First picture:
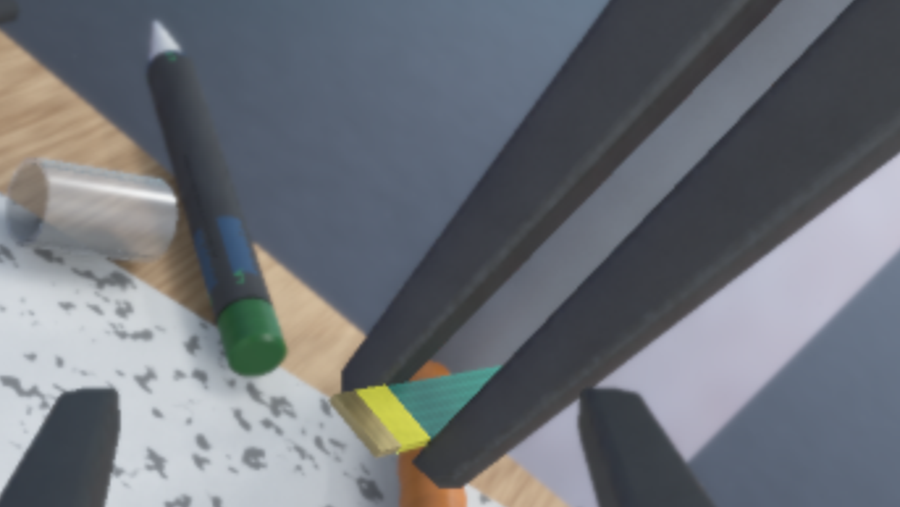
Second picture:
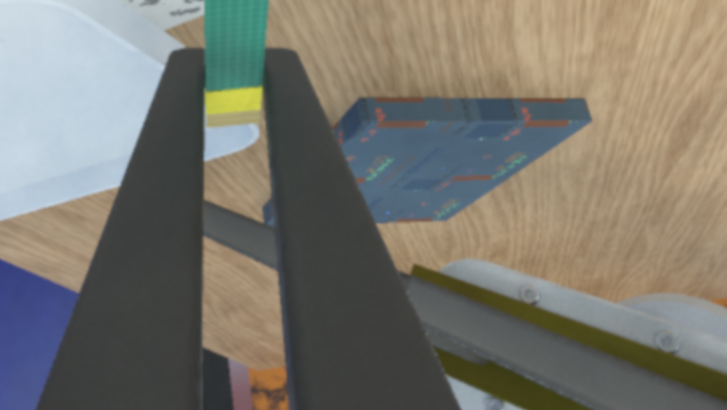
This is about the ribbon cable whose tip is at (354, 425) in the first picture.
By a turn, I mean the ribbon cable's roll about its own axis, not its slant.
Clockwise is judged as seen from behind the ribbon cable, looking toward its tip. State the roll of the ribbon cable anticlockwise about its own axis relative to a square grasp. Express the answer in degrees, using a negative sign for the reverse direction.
6
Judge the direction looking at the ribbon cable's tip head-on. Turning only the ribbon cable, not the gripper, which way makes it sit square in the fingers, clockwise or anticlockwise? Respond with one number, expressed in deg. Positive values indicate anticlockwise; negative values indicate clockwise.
6
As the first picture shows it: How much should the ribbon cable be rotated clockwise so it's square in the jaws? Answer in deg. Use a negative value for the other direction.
-6
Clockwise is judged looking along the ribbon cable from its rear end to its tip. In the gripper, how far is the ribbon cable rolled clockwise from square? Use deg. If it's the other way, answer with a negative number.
-6
